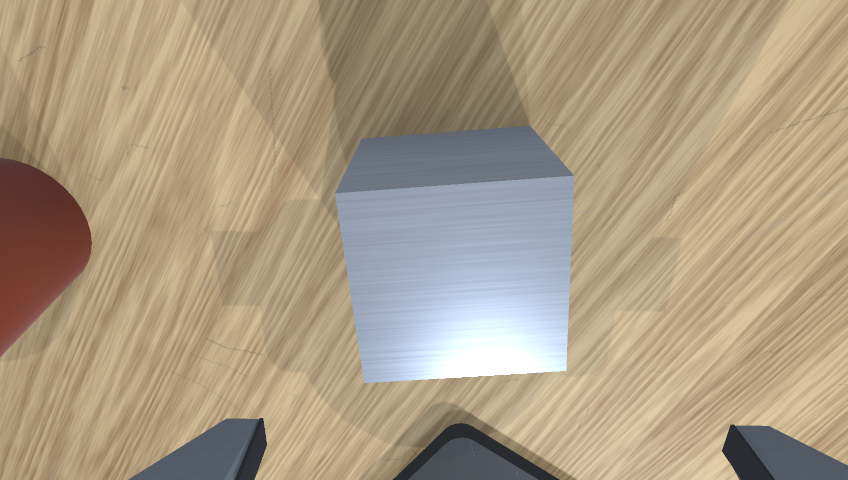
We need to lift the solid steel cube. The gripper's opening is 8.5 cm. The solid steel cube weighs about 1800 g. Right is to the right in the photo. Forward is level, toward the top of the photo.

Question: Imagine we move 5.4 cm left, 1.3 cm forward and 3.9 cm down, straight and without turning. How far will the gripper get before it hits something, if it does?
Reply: All the way

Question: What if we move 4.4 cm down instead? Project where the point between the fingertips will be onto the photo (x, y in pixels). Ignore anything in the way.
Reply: [475, 307]

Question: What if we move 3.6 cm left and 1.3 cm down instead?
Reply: [315, 386]
